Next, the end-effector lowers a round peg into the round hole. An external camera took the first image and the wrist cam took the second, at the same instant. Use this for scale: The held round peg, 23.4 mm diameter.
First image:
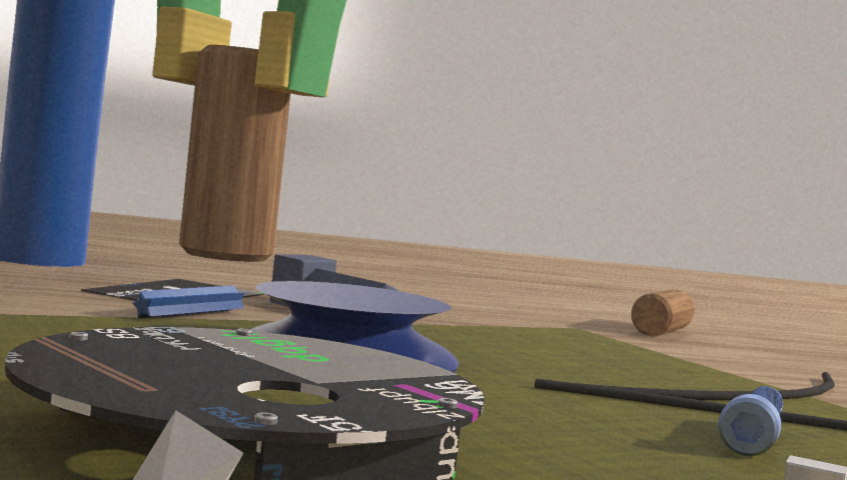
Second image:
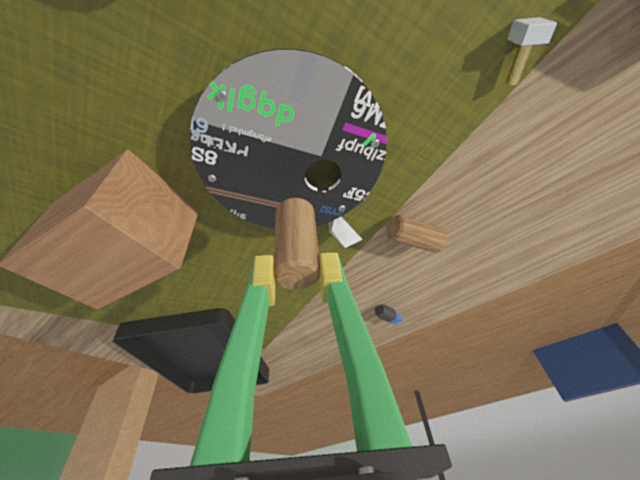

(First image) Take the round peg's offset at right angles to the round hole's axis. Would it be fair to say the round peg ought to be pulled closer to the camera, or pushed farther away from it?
pulled

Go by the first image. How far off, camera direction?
8.5 mm too far from the camera.

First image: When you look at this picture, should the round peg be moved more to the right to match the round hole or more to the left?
right

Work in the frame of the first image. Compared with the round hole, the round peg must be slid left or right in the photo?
Right

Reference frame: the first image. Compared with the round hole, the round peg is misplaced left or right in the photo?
Left
